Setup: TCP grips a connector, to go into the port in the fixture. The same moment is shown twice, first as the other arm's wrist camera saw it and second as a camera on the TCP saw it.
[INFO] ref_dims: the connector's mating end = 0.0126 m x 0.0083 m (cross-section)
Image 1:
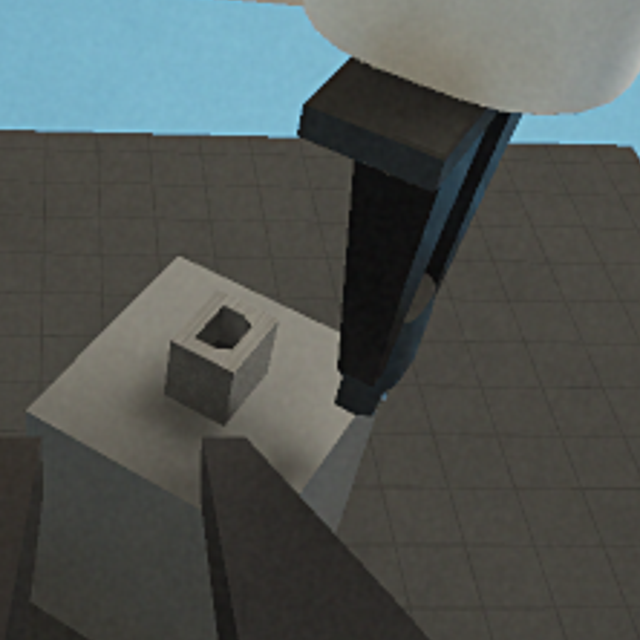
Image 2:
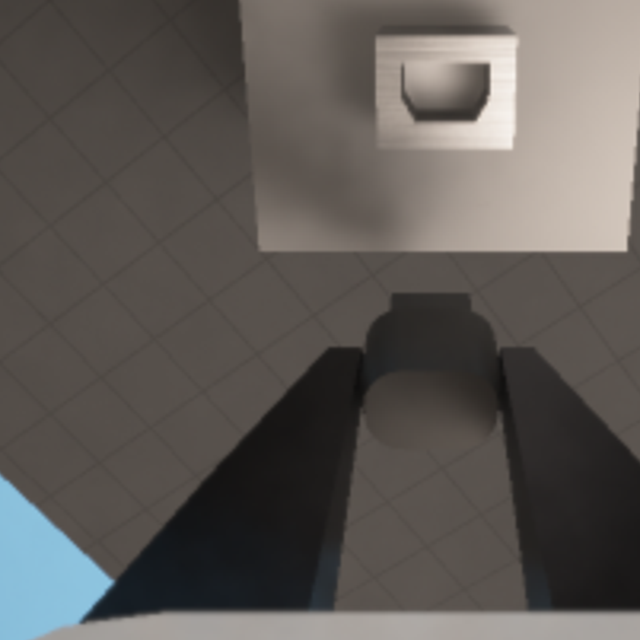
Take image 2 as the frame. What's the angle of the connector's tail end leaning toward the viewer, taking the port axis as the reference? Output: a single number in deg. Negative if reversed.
-1
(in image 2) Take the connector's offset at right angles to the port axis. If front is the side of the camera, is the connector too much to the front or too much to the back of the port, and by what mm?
Too much to the back, 35.2 mm.
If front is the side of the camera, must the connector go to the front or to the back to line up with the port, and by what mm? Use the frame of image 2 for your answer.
To the front, 35.2 mm.
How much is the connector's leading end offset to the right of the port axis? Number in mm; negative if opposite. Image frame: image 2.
-3.3
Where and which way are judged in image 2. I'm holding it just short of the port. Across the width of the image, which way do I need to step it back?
To the right.
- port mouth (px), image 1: (225, 329)
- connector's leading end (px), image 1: (363, 395)
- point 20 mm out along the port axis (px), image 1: (236, 264)
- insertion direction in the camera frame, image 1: [-0.05, 0.68, 0.73]
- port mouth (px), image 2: (445, 93)
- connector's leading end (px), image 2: (430, 315)
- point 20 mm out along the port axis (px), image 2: (448, 117)
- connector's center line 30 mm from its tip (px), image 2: (431, 408)
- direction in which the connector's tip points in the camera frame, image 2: [0.00, -0.38, 0.93]
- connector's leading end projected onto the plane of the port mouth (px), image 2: (430, 308)
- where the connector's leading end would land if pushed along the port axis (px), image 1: (360, 405)
